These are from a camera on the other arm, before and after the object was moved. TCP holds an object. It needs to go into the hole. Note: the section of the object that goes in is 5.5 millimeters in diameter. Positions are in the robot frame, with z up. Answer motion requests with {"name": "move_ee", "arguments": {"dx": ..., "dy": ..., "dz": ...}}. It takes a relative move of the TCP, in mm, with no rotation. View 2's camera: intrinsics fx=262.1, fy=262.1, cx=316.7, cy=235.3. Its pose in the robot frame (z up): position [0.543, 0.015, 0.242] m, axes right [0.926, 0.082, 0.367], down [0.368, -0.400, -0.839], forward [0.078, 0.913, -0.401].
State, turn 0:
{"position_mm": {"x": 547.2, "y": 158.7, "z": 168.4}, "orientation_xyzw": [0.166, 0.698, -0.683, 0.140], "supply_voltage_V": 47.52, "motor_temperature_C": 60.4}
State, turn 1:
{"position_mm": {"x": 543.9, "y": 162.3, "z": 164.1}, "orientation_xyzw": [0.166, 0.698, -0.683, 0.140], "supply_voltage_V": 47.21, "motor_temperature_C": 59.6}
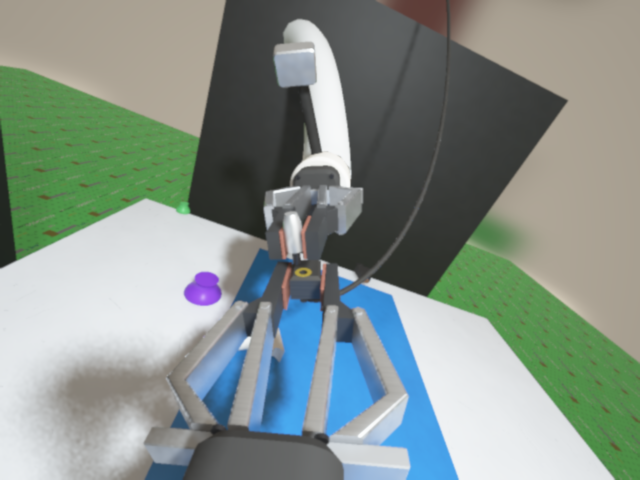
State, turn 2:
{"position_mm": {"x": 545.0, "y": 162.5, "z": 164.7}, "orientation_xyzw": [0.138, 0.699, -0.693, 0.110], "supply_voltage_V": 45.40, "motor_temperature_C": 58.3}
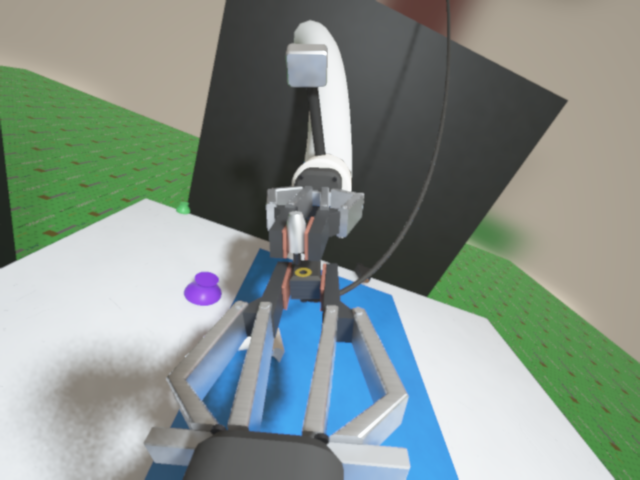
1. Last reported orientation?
[0.138, 0.699, -0.693, 0.110]
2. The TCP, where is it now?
{"x": 545.0, "y": 162.5, "z": 164.7}
